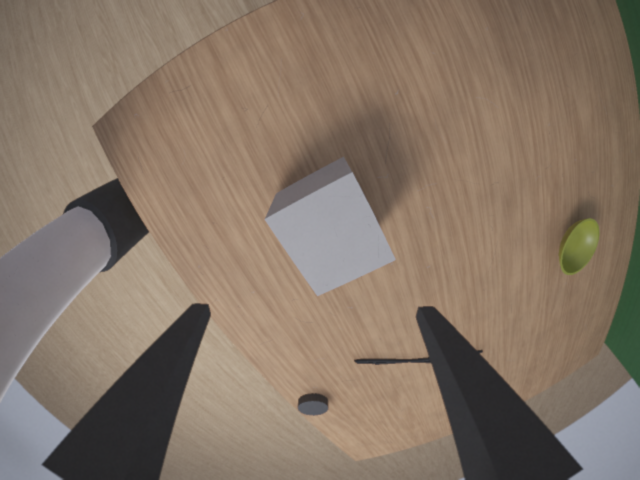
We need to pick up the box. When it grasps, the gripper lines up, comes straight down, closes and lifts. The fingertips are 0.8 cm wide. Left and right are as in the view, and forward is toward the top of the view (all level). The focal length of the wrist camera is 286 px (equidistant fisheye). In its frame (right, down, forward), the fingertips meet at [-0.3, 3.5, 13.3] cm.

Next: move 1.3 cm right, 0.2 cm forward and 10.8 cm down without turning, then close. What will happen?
It's held firmly, and lifts cleanly.

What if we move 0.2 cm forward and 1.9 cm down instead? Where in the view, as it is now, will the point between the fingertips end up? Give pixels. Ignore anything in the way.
[313, 286]

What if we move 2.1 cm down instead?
[313, 288]

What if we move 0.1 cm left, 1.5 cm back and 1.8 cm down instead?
[311, 312]

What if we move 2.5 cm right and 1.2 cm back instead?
[363, 330]

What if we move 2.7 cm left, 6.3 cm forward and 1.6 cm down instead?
[250, 173]

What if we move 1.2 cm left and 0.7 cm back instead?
[289, 323]

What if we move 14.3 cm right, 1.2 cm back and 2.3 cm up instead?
[559, 334]

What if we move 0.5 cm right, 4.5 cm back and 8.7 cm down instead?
[321, 285]
